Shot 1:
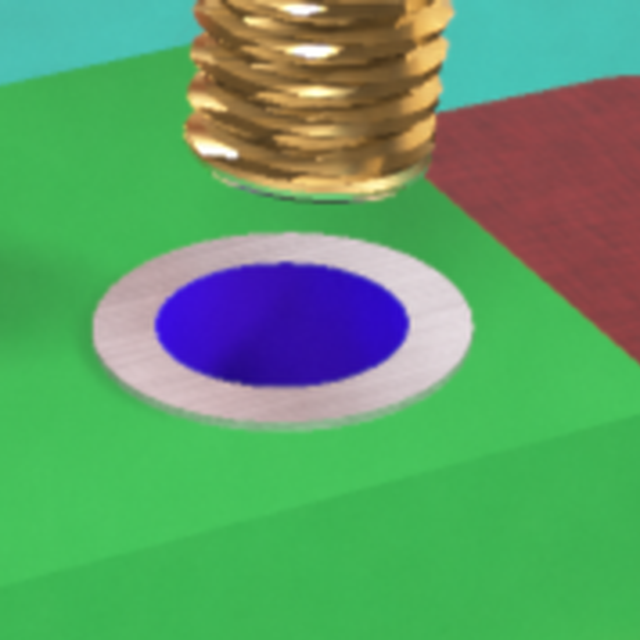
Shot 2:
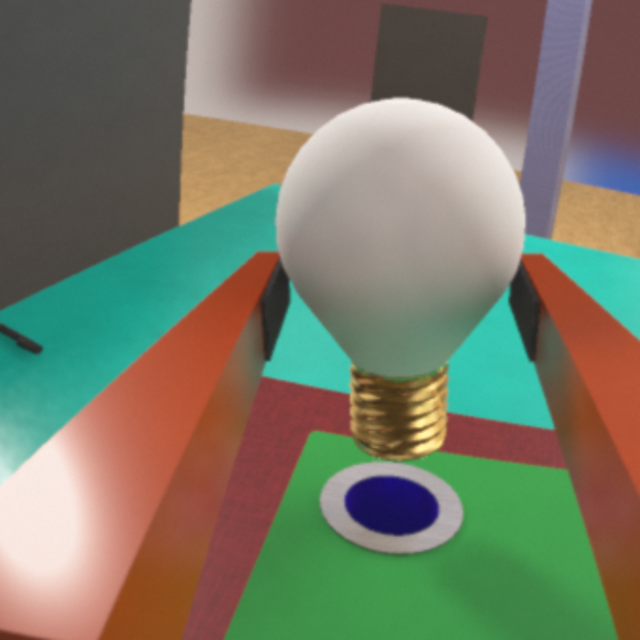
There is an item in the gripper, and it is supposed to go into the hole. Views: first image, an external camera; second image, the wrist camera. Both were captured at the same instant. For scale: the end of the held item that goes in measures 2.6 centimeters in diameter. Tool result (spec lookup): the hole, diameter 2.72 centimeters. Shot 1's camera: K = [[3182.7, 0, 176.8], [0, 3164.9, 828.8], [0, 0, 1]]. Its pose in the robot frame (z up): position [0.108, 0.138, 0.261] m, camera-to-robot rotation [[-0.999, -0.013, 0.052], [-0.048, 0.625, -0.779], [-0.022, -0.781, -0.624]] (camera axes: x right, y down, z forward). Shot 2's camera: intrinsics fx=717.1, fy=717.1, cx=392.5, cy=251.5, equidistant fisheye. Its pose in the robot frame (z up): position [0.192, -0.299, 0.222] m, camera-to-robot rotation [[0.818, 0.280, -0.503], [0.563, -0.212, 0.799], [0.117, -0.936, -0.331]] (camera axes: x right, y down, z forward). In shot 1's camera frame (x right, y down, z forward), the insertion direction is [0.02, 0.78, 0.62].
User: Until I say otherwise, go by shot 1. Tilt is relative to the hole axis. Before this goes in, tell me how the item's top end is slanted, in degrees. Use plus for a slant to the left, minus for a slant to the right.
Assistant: -5°
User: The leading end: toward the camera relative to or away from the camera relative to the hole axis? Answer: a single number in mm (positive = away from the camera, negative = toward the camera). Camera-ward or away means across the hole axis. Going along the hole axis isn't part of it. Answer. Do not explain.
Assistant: -2.7
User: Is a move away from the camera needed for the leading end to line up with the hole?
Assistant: yes
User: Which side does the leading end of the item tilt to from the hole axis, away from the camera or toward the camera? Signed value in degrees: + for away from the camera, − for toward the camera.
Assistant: -4
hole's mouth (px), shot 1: [282, 323]
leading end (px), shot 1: [307, 155]
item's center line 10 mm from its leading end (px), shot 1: [317, 61]
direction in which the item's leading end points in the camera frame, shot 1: [-0.07, 0.81, 0.57]
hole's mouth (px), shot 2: [392, 504]
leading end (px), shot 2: [398, 436]
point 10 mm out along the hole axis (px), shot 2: [396, 476]
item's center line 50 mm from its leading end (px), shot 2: [400, 263]
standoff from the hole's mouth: 21.0 mm
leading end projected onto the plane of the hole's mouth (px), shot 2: [389, 495]
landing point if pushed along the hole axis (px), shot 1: [306, 335]
